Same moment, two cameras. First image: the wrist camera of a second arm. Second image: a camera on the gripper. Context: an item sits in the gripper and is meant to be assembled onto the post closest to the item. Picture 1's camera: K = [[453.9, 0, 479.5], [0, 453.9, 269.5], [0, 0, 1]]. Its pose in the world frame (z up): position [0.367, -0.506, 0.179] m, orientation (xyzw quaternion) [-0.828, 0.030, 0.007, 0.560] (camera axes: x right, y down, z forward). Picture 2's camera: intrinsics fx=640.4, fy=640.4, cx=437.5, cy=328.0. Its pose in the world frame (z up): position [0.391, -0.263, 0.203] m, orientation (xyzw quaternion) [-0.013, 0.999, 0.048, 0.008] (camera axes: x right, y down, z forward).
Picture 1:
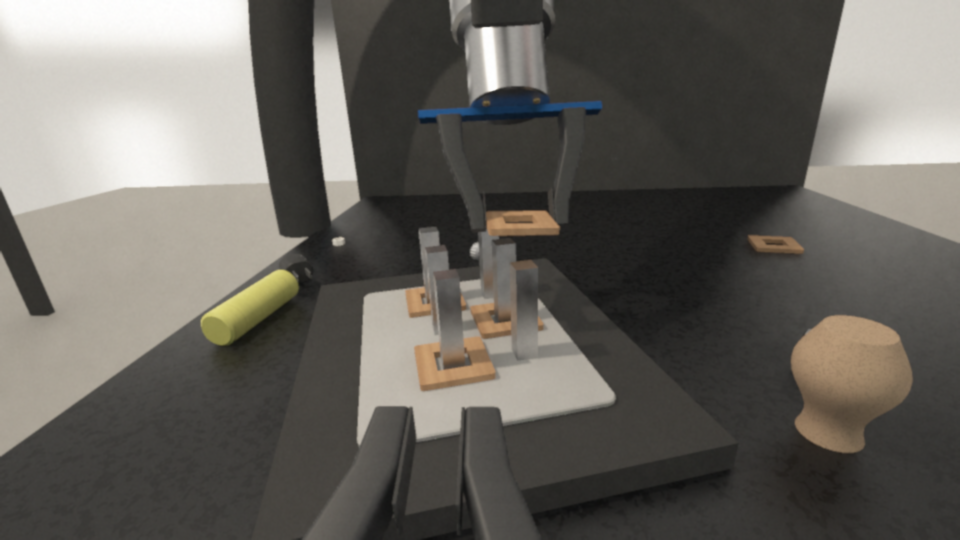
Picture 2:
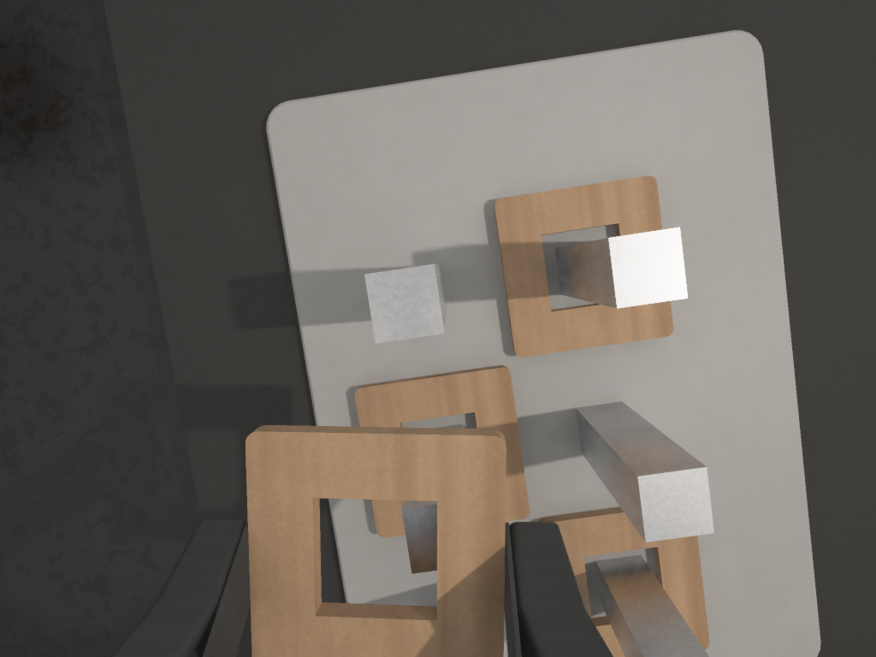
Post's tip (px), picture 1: [503, 241]
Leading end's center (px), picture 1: [519, 225]
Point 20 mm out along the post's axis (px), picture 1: [502, 213]
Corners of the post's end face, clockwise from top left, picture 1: [491, 239], [510, 237], [515, 243], [496, 245]
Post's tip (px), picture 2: [440, 537]
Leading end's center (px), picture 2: [379, 547]
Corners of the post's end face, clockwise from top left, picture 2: [401, 509], [469, 499], [478, 564], [411, 573]
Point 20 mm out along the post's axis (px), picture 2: [438, 587]
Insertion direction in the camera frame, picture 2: [0.02, -0.09, 1.00]
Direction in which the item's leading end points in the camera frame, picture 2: [0.06, -0.11, 0.99]
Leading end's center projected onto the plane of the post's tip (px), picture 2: [385, 522]
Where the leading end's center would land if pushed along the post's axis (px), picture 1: [519, 241]
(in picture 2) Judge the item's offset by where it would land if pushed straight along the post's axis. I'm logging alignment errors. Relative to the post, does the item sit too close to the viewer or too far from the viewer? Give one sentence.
It sits too close to the viewer.
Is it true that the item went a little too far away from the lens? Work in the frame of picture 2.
No
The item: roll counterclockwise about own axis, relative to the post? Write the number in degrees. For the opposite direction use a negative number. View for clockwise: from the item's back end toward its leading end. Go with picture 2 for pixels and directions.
-8.5
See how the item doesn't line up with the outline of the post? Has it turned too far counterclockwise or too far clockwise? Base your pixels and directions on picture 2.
clockwise
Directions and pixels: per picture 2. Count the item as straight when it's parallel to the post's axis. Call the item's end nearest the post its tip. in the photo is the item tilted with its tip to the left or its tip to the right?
right
